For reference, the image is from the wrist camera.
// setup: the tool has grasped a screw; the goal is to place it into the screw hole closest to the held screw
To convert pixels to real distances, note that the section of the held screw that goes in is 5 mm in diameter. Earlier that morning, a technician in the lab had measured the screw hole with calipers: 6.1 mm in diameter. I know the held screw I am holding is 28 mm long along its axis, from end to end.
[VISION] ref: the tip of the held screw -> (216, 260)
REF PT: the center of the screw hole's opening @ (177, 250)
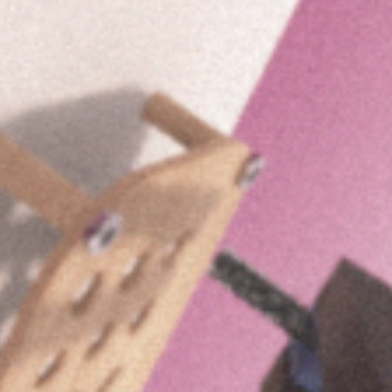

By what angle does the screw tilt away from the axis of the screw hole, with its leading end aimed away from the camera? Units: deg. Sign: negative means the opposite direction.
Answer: -0.9
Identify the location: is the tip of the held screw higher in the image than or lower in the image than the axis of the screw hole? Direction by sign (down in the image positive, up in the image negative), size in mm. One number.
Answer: -2.0
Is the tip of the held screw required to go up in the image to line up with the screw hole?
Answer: no
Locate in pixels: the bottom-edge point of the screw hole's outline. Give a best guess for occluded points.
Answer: (164, 268)
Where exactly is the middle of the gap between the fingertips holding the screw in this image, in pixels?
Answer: (324, 330)
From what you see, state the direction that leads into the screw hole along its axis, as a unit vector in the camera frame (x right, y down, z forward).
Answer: [-0.81, -0.54, 0.25]
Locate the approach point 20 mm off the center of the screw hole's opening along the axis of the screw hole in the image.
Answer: (294, 334)
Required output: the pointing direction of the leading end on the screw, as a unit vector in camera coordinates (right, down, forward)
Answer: [-0.80, -0.56, 0.23]
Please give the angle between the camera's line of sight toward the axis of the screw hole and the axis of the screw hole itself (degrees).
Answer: 73.2 degrees
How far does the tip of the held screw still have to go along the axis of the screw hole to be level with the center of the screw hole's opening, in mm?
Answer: 5.4 mm
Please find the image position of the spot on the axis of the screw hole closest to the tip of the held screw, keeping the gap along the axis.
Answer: (208, 272)
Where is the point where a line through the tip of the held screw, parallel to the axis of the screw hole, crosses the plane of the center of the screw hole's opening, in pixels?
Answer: (185, 238)
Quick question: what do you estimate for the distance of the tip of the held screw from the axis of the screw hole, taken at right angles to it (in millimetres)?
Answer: 2.0 mm
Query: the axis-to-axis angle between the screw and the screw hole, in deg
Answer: 1.4 degrees
